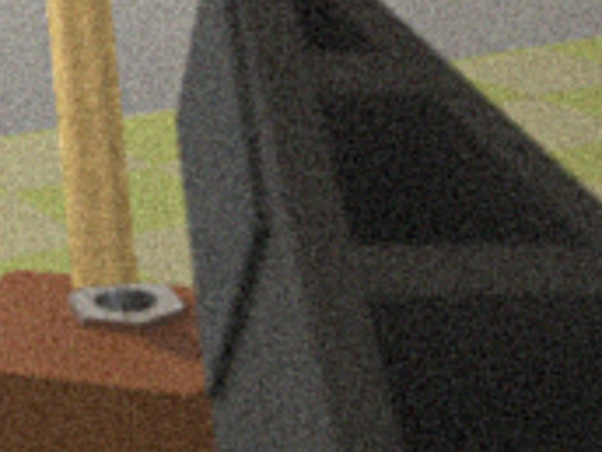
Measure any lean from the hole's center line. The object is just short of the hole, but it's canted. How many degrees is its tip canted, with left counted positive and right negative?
-5°

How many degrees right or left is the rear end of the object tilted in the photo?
5° left.

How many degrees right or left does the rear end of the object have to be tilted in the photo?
5° right.

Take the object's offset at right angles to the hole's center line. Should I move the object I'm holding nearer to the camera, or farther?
I should move it farther.

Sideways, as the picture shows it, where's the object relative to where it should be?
Too far left

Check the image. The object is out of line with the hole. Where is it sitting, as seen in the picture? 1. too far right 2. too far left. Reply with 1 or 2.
2

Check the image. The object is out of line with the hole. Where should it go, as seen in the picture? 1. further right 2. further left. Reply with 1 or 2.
1

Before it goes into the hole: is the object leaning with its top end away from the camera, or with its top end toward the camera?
away
